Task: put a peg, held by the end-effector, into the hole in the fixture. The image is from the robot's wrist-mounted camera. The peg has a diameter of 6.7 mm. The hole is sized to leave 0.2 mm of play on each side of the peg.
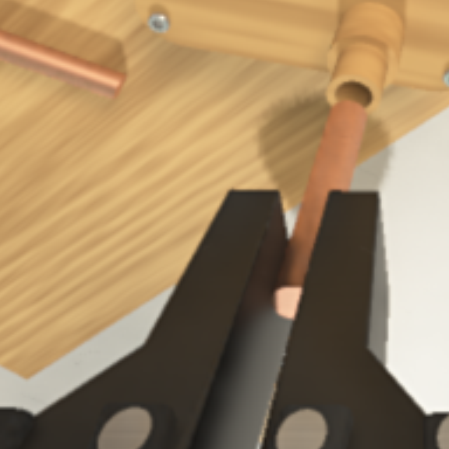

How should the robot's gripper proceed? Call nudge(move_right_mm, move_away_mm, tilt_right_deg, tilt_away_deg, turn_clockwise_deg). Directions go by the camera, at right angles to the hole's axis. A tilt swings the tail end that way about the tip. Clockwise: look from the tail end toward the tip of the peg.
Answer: nudge(0.0, 0.0, 0, 0, 0)
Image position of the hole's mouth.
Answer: (353, 96)
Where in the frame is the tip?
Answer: (348, 115)
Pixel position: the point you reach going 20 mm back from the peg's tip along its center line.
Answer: (324, 202)
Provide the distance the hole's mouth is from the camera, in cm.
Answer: 13.5 cm
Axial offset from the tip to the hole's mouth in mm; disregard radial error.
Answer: 5.3 mm
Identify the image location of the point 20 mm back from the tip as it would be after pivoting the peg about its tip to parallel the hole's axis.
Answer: (324, 202)
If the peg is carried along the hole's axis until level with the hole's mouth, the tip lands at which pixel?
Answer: (353, 95)
